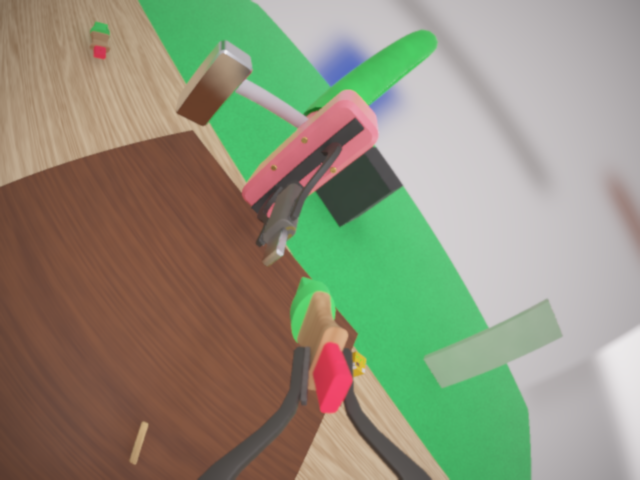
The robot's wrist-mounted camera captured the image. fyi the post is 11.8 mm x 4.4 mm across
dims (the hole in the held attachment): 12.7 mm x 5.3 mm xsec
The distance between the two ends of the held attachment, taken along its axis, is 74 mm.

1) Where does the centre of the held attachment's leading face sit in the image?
[306, 296]

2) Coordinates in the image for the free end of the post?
[271, 259]

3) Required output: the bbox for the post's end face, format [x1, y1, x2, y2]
[262, 252, 280, 267]

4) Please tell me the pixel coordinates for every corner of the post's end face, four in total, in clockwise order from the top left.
[262, 263], [276, 252], [280, 255], [266, 267]

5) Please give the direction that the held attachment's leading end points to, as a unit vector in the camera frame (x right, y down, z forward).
[-0.15, -0.21, 0.97]

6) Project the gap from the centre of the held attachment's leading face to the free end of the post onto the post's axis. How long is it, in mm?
4.6 mm

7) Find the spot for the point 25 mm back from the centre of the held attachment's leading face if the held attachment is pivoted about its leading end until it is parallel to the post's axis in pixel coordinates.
[303, 335]

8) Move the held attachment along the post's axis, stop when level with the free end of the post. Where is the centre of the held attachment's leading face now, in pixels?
[307, 290]

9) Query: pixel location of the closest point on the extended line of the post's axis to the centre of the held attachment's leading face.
[270, 265]

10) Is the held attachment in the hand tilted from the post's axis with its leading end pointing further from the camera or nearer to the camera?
further

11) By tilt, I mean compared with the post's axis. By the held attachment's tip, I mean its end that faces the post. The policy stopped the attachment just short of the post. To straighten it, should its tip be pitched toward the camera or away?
Its tip should be pitched toward the camera.

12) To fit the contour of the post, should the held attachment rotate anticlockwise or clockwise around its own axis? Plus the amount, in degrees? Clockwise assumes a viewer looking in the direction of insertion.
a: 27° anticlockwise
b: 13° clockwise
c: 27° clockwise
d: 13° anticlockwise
c

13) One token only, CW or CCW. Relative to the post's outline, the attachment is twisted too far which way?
CCW

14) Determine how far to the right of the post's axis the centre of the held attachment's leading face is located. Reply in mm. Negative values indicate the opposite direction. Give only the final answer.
19.7

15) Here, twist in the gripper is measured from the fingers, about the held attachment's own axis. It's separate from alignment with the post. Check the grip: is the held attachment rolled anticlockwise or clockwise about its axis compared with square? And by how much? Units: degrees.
18° clockwise

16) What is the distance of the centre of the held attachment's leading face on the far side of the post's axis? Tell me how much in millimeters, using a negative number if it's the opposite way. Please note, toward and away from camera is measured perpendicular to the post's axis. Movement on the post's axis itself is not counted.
15.0

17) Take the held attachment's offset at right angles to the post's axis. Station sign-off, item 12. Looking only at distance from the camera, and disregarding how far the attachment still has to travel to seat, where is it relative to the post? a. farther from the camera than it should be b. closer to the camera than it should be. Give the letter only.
a

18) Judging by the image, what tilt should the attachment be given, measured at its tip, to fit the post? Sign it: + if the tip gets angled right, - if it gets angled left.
7°

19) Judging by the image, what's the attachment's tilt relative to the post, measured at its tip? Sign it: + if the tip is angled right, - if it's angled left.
-7°
